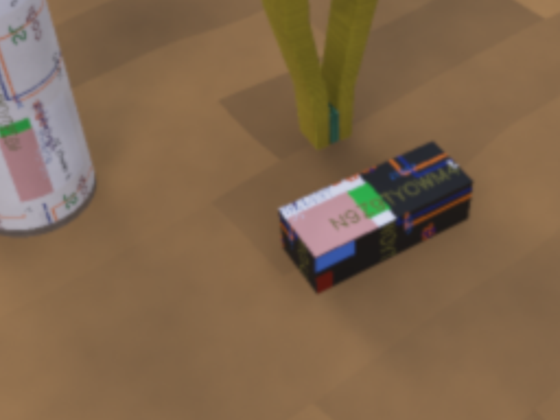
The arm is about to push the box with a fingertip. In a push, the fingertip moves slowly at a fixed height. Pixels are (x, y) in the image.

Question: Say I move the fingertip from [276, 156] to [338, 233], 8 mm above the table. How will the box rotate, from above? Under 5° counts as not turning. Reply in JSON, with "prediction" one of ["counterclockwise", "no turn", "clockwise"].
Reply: {"prediction": "counterclockwise"}
